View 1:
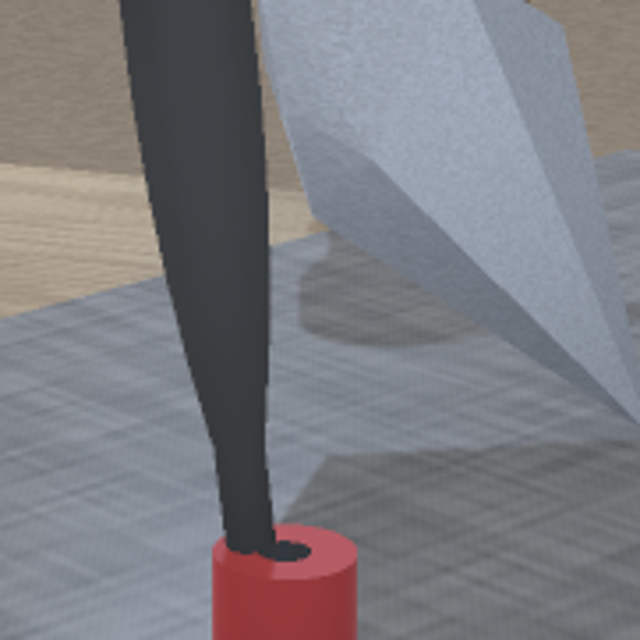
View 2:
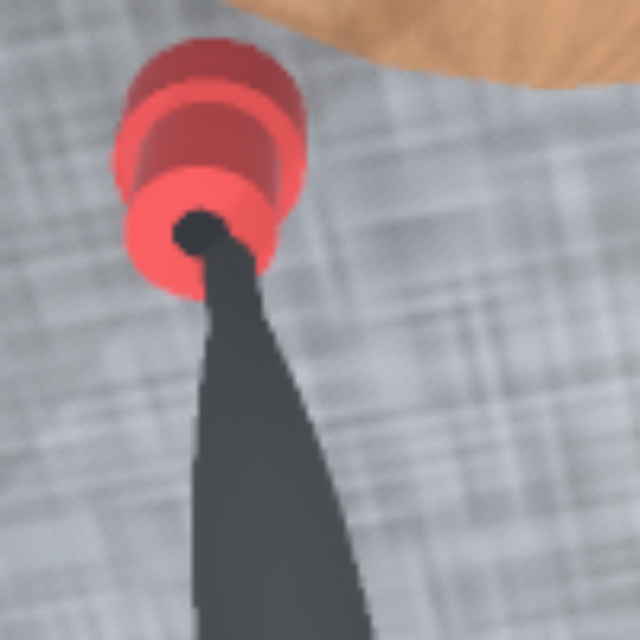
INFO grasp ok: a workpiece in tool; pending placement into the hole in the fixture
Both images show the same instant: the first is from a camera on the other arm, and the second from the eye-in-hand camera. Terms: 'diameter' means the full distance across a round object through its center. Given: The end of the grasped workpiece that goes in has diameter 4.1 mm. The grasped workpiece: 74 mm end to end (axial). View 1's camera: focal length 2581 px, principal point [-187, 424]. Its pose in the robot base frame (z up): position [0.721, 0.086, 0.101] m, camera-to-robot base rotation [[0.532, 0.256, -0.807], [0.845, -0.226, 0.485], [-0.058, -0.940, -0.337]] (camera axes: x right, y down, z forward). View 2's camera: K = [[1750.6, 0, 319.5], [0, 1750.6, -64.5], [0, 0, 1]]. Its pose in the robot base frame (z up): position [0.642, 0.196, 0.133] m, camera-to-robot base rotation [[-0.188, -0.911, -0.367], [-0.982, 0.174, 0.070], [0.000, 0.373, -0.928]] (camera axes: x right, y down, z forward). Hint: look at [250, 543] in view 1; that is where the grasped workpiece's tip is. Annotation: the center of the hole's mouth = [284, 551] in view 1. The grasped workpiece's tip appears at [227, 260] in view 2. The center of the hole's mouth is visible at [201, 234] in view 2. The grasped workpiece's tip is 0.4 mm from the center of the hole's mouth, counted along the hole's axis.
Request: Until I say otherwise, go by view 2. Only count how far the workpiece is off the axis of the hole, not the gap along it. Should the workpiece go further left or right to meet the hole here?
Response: left
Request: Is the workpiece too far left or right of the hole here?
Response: right
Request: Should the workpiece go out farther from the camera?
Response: No
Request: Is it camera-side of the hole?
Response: No.
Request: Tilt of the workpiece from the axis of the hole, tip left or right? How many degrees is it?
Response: 7° left
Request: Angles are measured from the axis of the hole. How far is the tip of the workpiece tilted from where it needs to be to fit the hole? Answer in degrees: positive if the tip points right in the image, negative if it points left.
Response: -7°
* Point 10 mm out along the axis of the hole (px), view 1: [285, 435]
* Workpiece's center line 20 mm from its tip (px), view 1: [223, 316]
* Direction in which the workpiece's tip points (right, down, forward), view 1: [0.17, 0.91, 0.38]
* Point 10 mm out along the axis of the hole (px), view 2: [192, 309]
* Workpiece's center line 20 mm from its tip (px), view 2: [252, 423]
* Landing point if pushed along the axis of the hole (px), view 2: [227, 257]
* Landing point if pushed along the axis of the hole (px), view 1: [250, 547]
